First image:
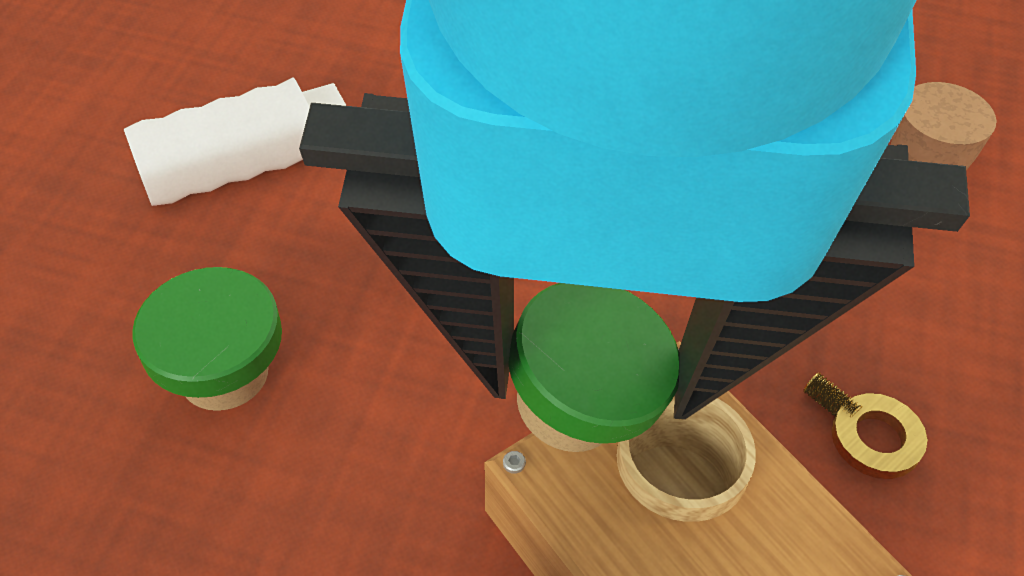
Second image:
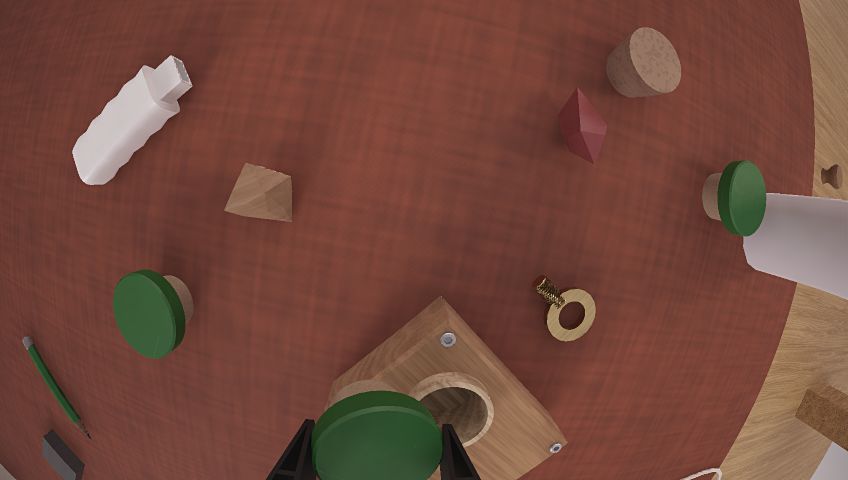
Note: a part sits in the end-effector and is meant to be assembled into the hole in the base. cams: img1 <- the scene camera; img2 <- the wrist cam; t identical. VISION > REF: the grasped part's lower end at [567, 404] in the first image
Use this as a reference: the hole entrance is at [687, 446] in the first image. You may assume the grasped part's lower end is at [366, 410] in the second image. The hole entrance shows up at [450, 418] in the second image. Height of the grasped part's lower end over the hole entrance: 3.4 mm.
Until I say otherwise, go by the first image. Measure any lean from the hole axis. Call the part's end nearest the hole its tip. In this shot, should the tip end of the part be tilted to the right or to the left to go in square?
It should be tilted to the right.

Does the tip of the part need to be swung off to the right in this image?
Yes.

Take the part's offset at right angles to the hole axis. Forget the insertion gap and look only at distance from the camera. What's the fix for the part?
Move it toward the camera.

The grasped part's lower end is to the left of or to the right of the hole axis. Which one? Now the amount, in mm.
left, 32 mm
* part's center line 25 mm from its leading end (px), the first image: [598, 353]
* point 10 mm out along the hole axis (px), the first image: [693, 425]
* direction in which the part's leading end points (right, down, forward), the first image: [-0.24, 0.58, 0.78]
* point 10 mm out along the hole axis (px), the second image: [453, 434]
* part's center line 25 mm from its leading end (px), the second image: [379, 455]
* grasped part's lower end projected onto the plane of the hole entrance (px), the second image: [367, 405]
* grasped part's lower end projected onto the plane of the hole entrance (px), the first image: [566, 411]
